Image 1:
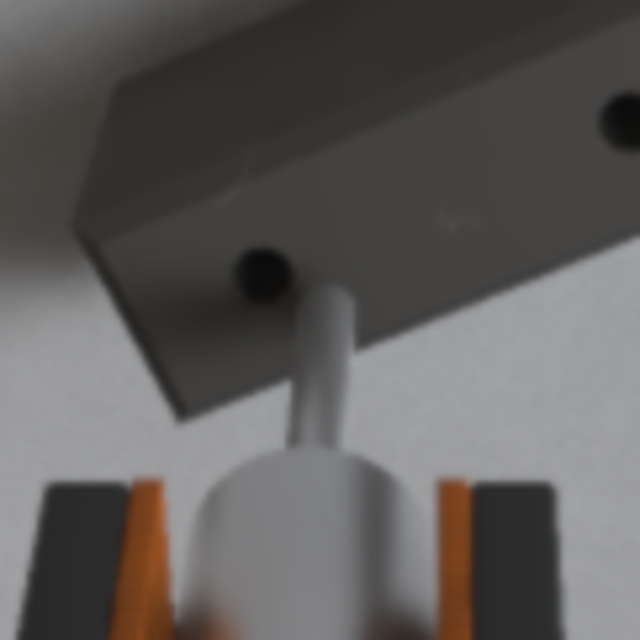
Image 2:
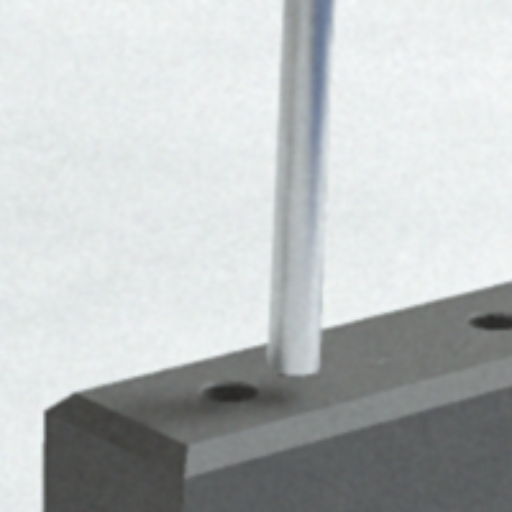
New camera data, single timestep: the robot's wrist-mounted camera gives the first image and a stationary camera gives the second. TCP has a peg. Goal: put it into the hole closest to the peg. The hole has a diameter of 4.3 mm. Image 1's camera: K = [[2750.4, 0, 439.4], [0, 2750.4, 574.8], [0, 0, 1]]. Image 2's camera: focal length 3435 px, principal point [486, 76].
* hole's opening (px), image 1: [262, 276]
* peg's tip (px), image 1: [326, 308]
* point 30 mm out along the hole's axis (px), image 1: [233, 465]
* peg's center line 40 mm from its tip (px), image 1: [309, 581]
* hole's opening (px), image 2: [228, 391]
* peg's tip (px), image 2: [292, 369]
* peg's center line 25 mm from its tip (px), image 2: [307, 56]
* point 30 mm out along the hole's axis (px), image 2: [238, 15]
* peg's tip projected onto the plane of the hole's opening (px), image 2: [291, 394]
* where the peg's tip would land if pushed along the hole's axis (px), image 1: [327, 297]
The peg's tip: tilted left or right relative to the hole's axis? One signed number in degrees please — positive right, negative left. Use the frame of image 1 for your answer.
-1
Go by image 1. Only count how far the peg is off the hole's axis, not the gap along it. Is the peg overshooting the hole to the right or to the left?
right
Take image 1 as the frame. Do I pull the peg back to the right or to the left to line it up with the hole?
left
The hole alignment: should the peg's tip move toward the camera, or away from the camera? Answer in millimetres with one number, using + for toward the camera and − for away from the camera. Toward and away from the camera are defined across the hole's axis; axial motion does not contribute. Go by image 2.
-0.3
